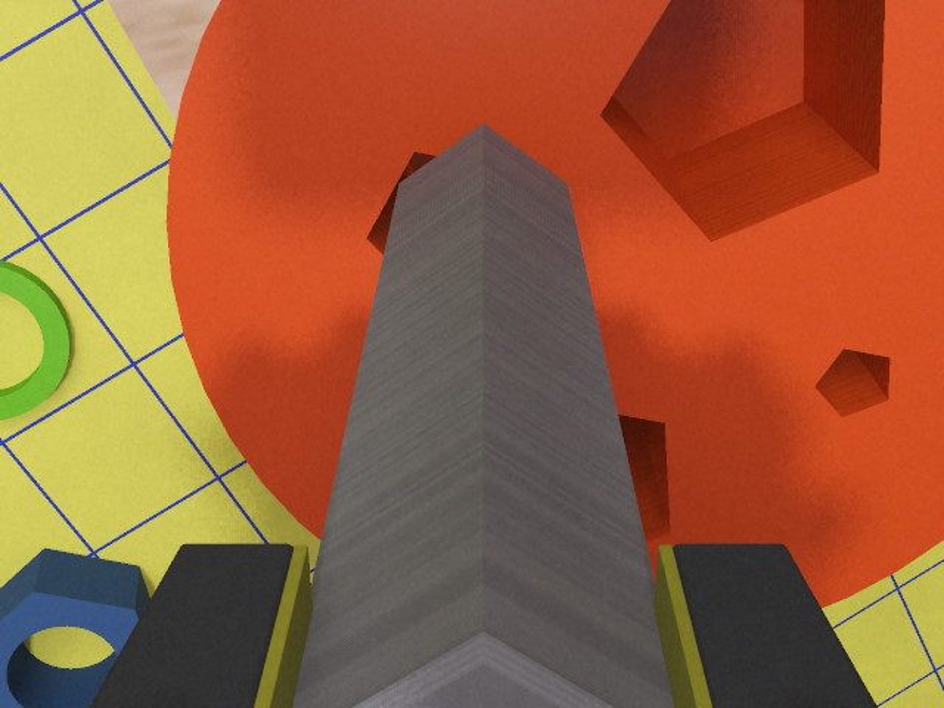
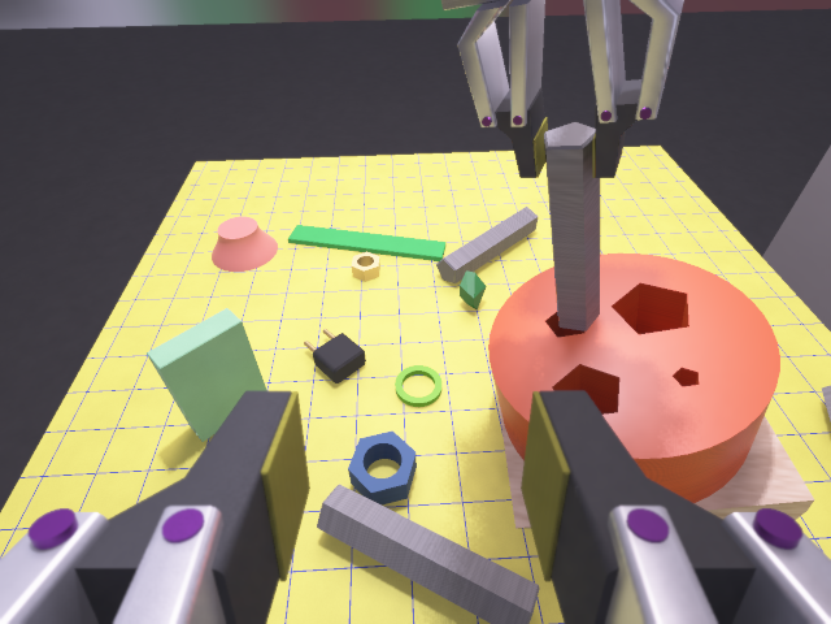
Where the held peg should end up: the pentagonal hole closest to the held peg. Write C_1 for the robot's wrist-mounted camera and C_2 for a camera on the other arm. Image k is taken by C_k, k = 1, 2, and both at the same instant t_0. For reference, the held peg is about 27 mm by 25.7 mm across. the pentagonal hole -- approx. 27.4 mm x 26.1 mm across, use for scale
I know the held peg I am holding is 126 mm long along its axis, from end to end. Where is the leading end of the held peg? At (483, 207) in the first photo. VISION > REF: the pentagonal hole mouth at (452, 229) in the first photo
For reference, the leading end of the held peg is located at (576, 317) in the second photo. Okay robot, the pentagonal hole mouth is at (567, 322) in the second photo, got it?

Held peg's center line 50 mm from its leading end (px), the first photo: (483, 333)
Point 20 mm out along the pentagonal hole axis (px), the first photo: (449, 273)
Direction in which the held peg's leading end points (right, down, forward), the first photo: [0.00, -0.43, 0.90]
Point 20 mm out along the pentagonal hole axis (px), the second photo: (565, 300)
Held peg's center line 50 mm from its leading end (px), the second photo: (574, 258)
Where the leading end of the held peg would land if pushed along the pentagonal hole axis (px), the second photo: (576, 318)
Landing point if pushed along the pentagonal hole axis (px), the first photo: (483, 205)
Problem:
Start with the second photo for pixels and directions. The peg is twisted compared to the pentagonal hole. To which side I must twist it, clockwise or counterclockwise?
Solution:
Counterclockwise
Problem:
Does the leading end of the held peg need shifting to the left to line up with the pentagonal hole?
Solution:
Yes
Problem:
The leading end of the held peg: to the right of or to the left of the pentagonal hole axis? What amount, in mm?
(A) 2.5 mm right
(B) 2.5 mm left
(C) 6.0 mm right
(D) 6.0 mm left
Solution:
C
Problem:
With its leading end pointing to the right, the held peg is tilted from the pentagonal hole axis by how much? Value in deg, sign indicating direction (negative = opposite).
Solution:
0
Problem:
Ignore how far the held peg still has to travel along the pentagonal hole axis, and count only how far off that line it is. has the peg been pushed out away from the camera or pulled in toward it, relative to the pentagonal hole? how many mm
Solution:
pushed out away from the camera, 2.8 mm
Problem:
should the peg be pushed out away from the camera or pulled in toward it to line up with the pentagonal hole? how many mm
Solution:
pulled in toward the camera, 2.8 mm
